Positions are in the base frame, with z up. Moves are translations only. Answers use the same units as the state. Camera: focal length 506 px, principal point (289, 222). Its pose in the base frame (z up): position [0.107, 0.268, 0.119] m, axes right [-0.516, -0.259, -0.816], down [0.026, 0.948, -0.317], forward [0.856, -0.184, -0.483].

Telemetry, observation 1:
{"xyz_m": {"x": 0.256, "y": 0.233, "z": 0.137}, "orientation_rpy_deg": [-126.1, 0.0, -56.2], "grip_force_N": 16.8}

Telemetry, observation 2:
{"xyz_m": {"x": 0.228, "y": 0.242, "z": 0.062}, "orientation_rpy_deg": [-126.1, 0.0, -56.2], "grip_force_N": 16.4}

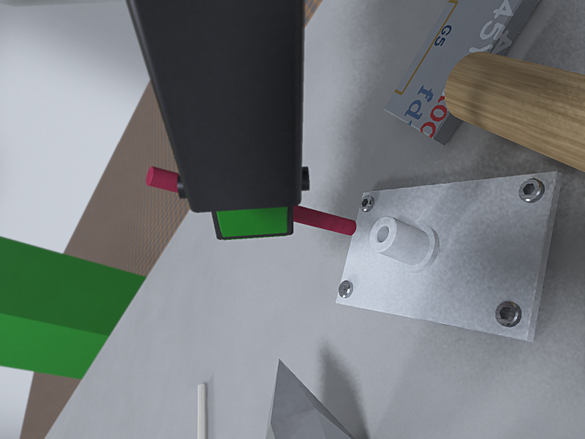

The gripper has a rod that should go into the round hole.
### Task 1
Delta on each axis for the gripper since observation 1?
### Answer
{"x": -0.028, "y": 0.009, "z": -0.075}

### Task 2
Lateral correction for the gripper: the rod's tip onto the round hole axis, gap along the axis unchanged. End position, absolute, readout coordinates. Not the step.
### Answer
{"x": 0.226, "y": 0.241, "z": 0.062}

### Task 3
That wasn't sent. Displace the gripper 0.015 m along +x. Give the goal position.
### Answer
{"x": 0.243, "y": 0.242, "z": 0.062}
